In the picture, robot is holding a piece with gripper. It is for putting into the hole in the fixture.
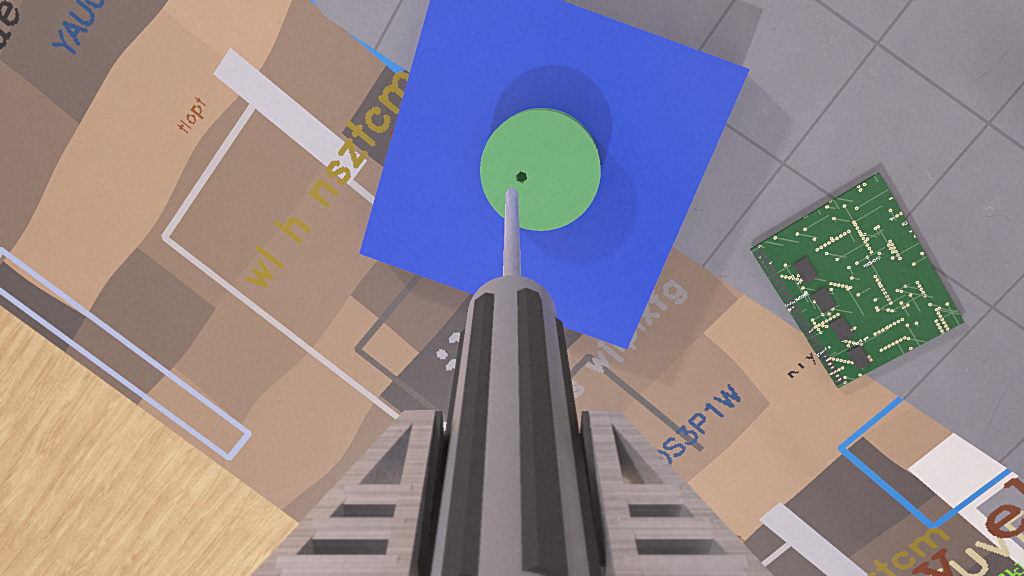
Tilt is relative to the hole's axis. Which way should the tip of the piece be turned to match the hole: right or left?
Right
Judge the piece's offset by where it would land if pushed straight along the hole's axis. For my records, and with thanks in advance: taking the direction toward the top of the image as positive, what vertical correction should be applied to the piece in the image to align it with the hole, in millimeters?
-2.0 mm
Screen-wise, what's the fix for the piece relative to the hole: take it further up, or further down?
Take it further down on the screen.
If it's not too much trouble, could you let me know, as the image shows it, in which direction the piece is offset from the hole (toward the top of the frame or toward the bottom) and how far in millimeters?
Toward the top of the frame, 2.0 mm
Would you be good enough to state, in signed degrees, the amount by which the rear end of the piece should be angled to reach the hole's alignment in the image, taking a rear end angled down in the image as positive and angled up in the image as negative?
-3.9°
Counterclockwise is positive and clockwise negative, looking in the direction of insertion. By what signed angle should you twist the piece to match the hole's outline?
-18.7°
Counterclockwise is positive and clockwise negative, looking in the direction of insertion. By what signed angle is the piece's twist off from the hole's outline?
+18.7°
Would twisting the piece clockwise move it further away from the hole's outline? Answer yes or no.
No
